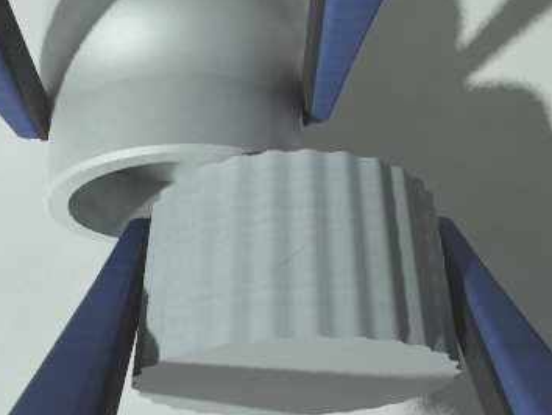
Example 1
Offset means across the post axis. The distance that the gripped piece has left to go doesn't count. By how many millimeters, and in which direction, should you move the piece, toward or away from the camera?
3.0 mm toward the camera

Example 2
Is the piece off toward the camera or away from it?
away

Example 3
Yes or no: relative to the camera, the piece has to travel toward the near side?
Yes

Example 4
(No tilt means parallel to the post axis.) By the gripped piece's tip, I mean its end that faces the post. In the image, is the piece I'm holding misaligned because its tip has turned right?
Yes

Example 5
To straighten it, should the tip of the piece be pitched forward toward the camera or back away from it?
The tip should be pitched forward toward the camera.

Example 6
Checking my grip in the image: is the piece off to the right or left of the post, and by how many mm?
Right, 17.8 mm

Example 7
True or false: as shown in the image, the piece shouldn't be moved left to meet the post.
False
